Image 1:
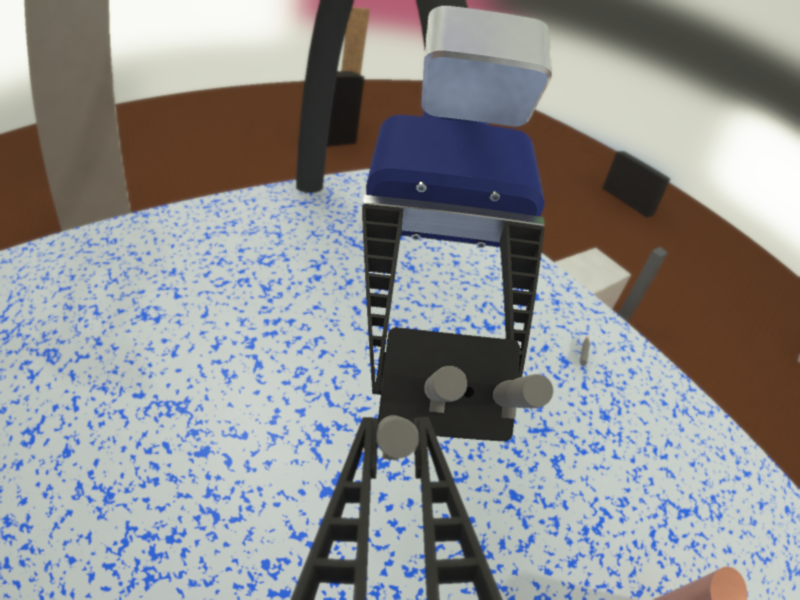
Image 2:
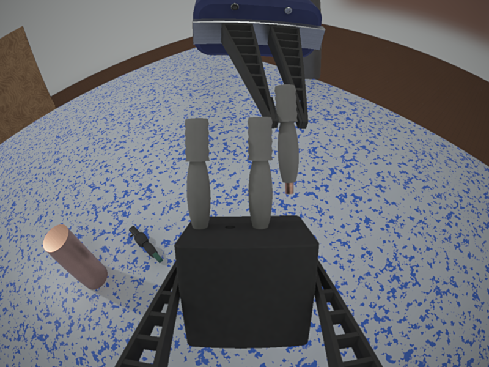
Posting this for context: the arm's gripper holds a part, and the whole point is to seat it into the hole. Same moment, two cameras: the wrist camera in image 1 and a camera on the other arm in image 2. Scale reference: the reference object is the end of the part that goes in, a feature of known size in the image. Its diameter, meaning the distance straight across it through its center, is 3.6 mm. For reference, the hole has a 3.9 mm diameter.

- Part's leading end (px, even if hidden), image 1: (391, 428)
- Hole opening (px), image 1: (468, 392)
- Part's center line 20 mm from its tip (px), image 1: (393, 432)
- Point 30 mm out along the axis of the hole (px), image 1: (487, 388)
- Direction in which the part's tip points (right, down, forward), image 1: [-0.05, 0.25, 0.97]
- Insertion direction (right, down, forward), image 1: [-0.01, 0.24, 0.97]
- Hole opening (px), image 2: (230, 227)
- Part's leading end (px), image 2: (289, 193)
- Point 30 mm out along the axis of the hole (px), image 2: (228, 145)
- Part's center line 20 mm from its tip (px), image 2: (288, 145)
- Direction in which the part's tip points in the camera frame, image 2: [0.05, 0.99, 0.16]
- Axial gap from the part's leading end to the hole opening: 9.7 mm
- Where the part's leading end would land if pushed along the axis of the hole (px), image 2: (288, 215)
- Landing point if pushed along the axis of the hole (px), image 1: (391, 426)

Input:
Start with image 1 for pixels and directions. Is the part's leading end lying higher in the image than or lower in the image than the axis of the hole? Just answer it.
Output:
Lower

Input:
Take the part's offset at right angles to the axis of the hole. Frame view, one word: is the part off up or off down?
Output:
down

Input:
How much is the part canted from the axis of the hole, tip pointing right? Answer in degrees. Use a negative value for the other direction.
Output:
-2

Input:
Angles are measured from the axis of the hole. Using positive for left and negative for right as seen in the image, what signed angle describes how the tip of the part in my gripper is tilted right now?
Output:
2°
